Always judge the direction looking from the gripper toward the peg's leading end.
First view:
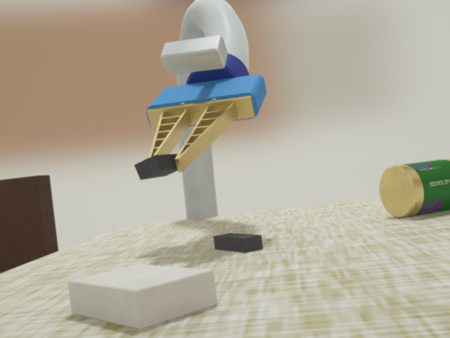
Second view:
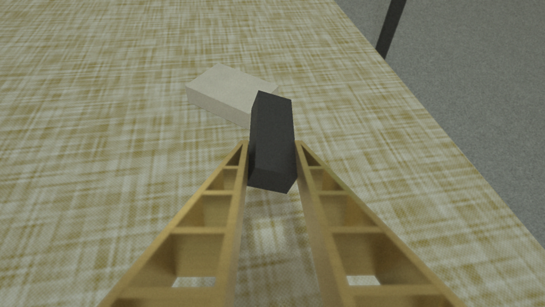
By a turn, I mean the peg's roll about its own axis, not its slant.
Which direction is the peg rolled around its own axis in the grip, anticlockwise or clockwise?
Clockwise
